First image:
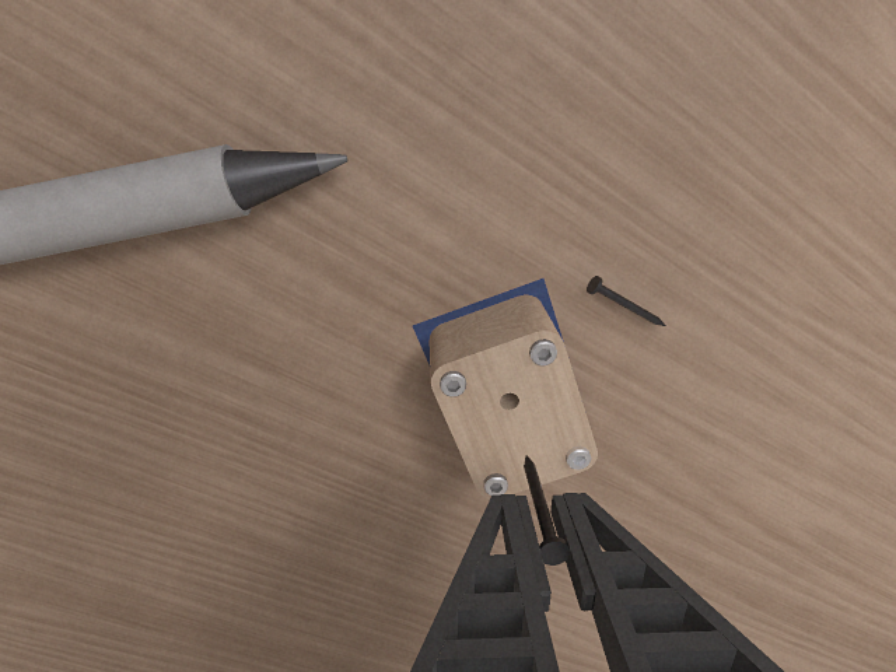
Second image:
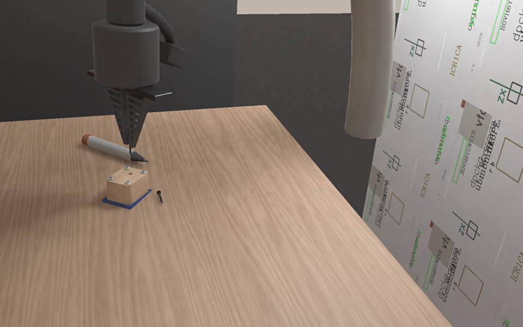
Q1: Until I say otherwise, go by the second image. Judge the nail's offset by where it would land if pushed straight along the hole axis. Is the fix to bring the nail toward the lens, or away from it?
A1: Toward the lens, 0.6 mm.
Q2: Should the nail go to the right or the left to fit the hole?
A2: It should go to the left.
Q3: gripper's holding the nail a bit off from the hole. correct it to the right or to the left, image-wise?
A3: to the left
